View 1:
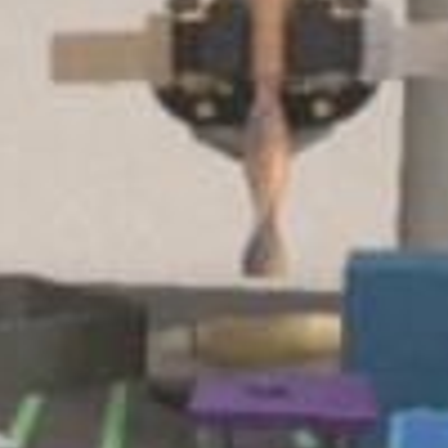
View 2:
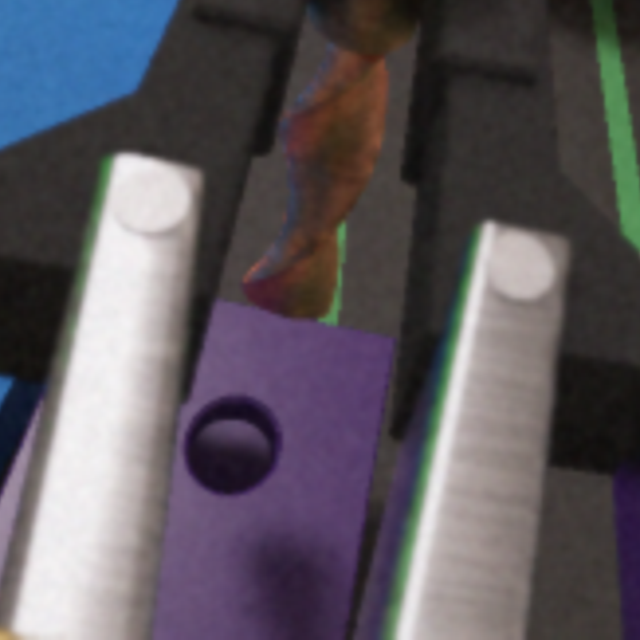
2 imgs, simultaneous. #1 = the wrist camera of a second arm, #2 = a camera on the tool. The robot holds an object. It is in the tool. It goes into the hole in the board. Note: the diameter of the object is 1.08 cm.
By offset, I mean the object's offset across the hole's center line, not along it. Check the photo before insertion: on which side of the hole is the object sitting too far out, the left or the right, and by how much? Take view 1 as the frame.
The left, 1.8 mm

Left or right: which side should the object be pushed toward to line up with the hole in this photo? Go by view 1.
right

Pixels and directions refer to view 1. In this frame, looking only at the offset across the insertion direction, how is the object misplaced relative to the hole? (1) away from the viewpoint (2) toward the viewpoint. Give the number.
2

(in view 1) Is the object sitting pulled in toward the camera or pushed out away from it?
Pulled in toward the camera, 2.0 mm.

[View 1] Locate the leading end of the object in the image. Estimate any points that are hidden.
[263, 276]

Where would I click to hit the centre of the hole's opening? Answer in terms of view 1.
[268, 391]

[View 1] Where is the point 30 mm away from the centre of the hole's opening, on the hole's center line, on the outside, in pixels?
[271, 267]

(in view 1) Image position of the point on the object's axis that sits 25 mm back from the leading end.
[265, 168]

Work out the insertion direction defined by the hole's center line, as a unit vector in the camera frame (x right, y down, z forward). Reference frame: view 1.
[0.01, 0.97, 0.25]

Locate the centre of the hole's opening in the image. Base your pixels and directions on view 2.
[233, 443]

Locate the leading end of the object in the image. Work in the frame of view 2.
[286, 297]

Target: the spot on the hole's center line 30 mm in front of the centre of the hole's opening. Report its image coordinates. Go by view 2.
[269, 300]

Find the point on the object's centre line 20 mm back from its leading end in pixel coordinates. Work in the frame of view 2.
[316, 184]

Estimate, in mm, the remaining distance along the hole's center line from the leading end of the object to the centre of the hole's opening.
28.2 mm

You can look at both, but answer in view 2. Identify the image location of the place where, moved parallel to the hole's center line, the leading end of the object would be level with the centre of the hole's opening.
[251, 430]

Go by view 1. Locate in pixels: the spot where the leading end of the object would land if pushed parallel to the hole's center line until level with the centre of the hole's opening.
[260, 392]
